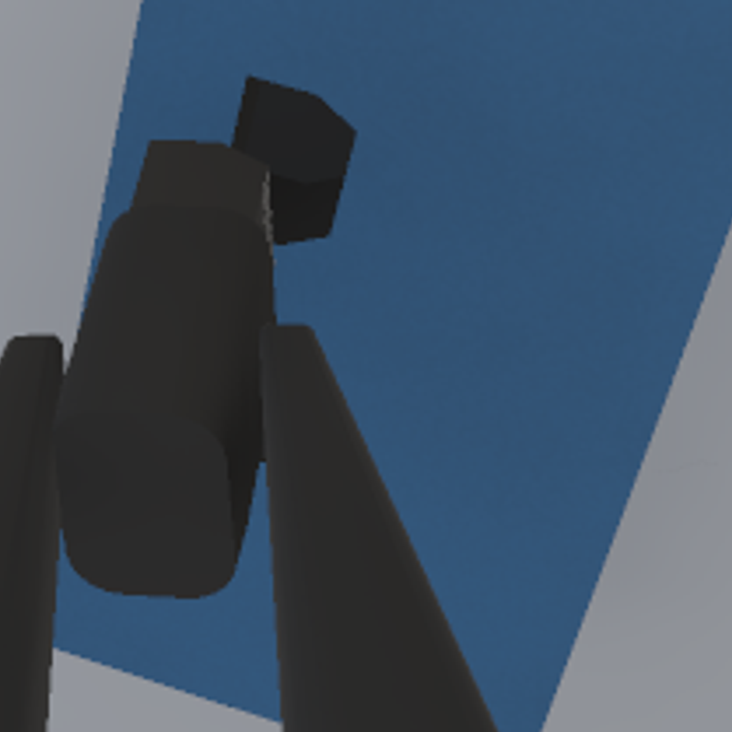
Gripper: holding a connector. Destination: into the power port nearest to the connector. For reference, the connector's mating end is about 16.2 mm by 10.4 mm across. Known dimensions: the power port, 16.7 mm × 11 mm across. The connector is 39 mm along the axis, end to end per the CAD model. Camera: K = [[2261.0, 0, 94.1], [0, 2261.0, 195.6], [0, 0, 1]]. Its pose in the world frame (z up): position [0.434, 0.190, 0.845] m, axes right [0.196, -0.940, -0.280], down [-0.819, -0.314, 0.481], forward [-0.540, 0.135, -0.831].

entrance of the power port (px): x=286, y=168
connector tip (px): x=214, y=213
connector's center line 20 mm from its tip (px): x=180, y=354
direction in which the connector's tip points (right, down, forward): [0.18, -0.59, 0.79]
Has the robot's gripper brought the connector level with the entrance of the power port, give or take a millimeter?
no
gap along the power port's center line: 7 mm
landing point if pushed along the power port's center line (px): x=232, y=174
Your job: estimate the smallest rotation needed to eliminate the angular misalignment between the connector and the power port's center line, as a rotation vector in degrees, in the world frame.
[-7, 5, 0]
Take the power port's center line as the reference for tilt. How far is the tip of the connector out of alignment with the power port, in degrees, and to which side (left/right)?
7 degrees, left
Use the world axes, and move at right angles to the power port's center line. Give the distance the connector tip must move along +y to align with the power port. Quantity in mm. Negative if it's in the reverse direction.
-5
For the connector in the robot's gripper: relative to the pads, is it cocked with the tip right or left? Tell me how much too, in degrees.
9° right
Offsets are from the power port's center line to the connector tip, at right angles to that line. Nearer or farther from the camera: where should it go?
nearer
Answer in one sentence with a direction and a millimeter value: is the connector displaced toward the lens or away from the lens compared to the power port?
It is displaced 3 mm away from the lens.
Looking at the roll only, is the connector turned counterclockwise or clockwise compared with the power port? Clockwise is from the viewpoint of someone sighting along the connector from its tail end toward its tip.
counterclockwise
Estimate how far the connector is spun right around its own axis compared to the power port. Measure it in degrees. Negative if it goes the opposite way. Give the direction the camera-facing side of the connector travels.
-14
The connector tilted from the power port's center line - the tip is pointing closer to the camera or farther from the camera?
closer
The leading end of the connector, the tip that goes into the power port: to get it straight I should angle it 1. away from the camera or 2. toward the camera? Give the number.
1
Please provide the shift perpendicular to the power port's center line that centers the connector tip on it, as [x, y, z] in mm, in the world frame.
[2.5, -4.6, 0.0]
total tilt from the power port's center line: 9°
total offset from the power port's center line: 5 mm
